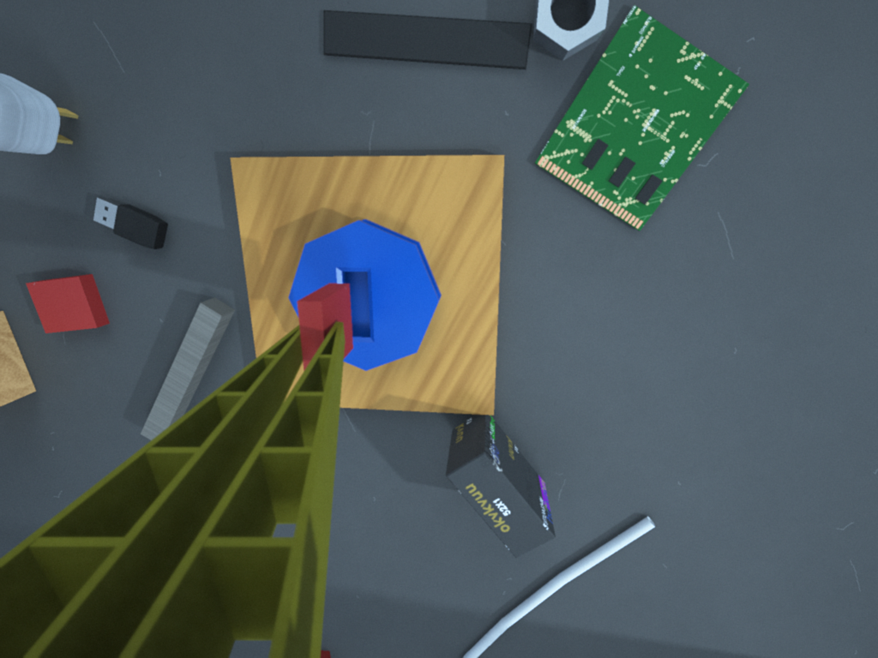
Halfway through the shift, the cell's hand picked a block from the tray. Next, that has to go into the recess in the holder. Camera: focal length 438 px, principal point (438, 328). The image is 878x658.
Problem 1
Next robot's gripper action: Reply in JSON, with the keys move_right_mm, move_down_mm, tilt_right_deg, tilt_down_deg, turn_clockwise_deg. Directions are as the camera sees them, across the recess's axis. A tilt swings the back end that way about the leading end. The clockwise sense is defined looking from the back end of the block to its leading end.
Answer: {"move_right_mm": -0.4, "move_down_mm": 0.8, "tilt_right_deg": 0, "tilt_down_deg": 0, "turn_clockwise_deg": 0}
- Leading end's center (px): (341, 316)
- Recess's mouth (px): (355, 305)
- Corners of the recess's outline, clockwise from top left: (340, 271), (366, 272), (369, 338), (344, 337)
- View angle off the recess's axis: 22 degrees
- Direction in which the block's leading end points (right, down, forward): [0.10, -0.29, 0.95]
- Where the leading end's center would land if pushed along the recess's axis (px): (356, 304)
